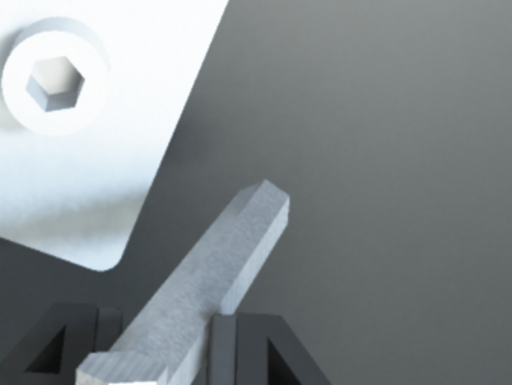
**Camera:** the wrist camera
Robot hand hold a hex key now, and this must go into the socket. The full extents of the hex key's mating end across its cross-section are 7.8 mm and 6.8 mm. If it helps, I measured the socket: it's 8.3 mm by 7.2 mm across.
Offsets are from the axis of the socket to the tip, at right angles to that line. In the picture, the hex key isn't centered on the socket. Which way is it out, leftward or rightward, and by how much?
Rightward, 26.5 mm
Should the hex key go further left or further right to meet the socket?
left
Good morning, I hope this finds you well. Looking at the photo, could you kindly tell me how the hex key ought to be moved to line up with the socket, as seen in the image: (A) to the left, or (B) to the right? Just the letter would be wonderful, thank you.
A
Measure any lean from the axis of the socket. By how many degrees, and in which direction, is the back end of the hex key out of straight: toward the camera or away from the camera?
7.4°, toward the camera
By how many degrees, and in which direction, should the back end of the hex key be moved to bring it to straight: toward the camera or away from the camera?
7.4°, away from the camera
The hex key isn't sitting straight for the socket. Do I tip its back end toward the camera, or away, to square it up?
Away
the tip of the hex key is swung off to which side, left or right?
right
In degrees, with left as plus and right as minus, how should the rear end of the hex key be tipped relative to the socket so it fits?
-14.9°
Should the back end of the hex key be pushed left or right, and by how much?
Right, 14.9°
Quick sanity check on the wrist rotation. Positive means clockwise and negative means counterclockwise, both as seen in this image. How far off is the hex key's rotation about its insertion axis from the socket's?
-19.0°
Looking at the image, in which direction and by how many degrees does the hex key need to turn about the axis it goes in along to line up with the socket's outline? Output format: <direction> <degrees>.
clockwise 19.0
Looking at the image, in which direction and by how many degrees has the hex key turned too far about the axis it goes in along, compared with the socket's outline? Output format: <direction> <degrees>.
counterclockwise 19.0
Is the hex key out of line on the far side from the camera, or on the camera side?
On the far side from the camera, 19.5 mm.
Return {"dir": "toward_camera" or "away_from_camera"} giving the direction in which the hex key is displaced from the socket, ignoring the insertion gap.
{"dir": "away_from_camera"}
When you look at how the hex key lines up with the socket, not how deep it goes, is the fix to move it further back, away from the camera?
No
